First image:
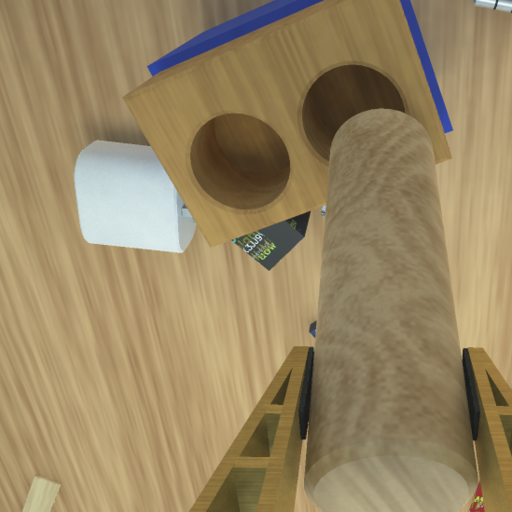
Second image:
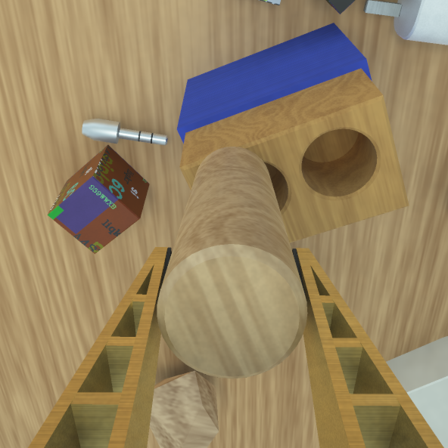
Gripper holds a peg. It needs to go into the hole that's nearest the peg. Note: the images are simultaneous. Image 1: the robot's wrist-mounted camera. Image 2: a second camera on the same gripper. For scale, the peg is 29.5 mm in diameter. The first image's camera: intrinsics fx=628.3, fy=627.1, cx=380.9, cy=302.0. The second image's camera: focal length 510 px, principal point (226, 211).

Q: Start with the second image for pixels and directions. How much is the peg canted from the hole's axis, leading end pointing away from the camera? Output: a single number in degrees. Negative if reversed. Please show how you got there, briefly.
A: If it were straight, the peg would be seen about 28° from end-on
It's seen about 14° from end-on
Its back end leans 28 - 14 = 14° towards the camera, so its leading end points away from the camera
Answer: 14
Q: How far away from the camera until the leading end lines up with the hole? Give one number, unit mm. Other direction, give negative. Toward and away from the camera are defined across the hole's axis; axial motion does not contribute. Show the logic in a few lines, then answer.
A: The second image: leading end at (232, 182), hole at (252, 194)
The first image: leading end at (381, 152), hole at (353, 119)
Let g be the gap along the axis, d the offset away from the second image's camera, and s the offset to the right in the second image
s ≈ -7.5 mm
In the second image it looks -5.4 mm out along the axis: 0.49 g + 0.87 d + 0.03 s = -5.4
In the first image it looks 7.8 mm out along the axis: 0.26 g - 0.94 d + 0.22 s = 7.8
Solving: g = 4.9 mm, d = -8.7 mm
Answer: 8.7
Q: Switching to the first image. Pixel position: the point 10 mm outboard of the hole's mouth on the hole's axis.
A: (352, 129)
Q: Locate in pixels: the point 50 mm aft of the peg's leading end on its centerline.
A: (384, 268)
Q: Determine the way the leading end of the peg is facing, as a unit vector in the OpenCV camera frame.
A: [-0.01, -0.71, 0.71]
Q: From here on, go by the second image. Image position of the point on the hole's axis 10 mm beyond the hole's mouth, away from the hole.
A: (253, 207)
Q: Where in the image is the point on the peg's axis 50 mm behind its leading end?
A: (232, 223)
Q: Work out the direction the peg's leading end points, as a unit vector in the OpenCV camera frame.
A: [0.01, -0.30, 0.95]
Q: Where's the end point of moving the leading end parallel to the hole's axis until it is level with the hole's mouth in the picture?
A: (232, 177)
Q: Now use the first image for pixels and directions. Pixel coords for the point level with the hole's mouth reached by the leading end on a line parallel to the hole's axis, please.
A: (381, 147)
